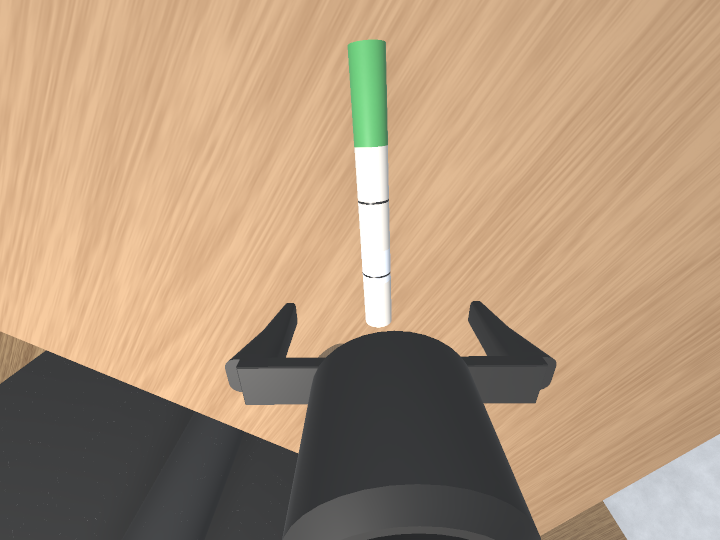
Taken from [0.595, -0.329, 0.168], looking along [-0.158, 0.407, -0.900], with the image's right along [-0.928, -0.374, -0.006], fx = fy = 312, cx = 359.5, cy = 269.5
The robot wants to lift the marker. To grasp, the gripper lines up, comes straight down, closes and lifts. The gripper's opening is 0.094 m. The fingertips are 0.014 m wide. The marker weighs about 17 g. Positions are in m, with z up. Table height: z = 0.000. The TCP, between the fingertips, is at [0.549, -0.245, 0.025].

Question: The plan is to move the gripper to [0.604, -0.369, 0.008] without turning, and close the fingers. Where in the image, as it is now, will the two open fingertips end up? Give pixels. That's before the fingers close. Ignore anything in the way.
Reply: [262, 10] and [494, 5]

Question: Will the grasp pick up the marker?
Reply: No

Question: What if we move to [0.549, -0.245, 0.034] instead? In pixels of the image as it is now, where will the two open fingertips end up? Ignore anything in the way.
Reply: [293, 323] and [474, 321]

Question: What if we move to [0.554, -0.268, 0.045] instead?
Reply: [292, 294] and [499, 292]
